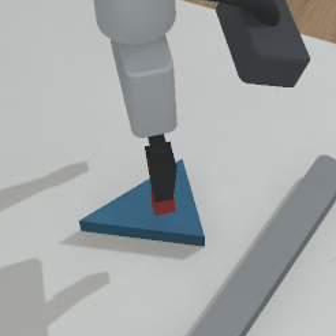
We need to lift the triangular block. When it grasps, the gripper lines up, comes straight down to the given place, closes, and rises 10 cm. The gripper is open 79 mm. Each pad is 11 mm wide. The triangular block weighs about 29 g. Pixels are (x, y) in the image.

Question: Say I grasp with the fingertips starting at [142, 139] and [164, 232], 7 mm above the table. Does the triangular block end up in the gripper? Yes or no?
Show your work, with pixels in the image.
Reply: Way in: a finger hits the triangular block at [175, 233].
Answer: No
